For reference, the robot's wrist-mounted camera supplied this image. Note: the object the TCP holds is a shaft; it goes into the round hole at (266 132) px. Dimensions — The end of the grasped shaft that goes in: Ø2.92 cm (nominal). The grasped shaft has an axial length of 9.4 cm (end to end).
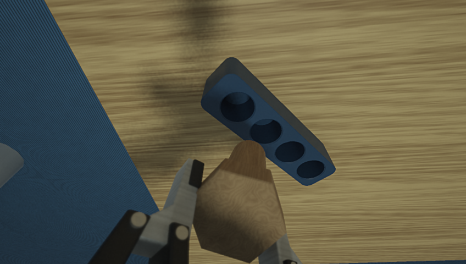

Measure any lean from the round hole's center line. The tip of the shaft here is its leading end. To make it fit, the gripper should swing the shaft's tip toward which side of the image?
Left

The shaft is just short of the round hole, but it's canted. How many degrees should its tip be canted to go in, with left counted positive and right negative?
+3°

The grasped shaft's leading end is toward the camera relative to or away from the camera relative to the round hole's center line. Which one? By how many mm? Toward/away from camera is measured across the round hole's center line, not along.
Toward, 13.4 mm

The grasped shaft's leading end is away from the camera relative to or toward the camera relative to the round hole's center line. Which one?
Toward

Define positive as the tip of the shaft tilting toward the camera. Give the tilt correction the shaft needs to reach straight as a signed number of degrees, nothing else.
30

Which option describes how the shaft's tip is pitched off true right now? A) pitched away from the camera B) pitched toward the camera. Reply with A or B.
A

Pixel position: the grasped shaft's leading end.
x=248, y=156

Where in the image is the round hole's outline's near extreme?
x=264, y=119

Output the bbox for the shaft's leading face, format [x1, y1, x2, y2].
[232, 140, 265, 172]

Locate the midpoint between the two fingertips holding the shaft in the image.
x=230, y=187

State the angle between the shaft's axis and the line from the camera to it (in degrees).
17 deg

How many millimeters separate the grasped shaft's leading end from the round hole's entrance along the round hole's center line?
45.7 mm

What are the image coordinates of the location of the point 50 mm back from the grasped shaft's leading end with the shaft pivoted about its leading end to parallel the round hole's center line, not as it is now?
x=252, y=208

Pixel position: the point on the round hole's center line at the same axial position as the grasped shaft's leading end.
x=272, y=164

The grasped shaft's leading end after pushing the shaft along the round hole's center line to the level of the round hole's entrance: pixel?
x=246, y=125
